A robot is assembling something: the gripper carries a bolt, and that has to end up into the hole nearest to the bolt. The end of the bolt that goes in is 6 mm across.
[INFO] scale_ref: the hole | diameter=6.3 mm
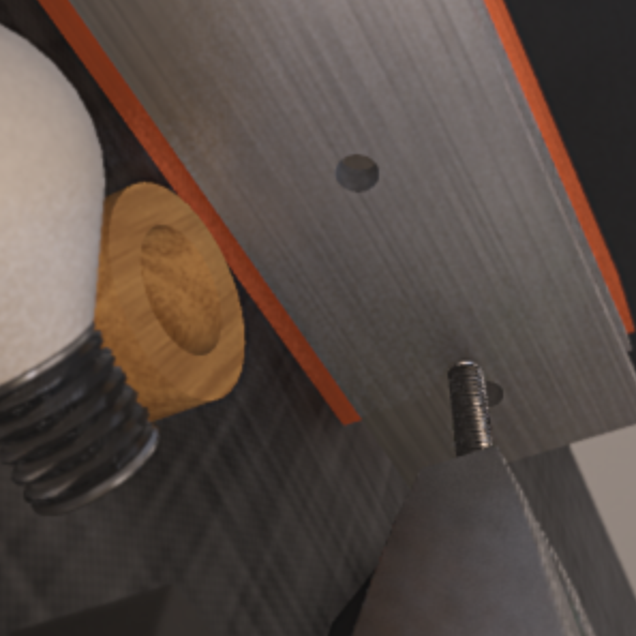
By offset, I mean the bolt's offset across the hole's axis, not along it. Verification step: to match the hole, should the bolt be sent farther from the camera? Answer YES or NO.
YES

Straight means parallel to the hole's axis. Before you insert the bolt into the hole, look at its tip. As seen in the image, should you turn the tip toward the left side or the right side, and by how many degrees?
The right side, 2 degrees

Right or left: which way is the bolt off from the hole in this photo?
It's off to the left.

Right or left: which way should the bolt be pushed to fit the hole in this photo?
It should be pushed to the right.

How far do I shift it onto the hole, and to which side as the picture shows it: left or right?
3.0 mm to the right

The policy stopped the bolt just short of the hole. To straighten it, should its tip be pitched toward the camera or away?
Its tip should be pitched away from the camera.
